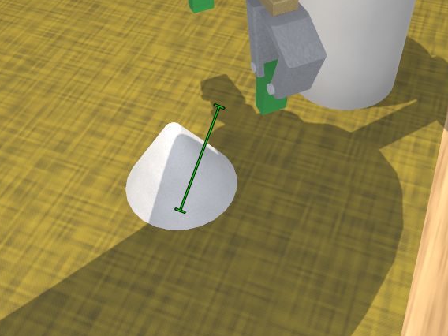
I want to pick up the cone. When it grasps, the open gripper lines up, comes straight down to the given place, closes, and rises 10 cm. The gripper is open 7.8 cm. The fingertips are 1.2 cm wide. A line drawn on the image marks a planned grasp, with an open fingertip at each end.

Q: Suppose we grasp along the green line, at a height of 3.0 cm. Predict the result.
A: It slips out of the fingers as they lift.
